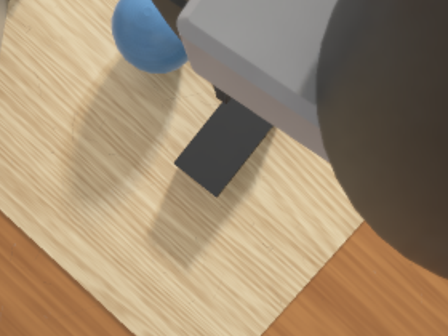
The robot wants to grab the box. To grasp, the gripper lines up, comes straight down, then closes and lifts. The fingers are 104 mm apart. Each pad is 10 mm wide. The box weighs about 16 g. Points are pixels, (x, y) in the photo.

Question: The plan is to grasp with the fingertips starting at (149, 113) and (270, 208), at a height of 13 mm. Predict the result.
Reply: It's held firmly, and lifts cleanly.
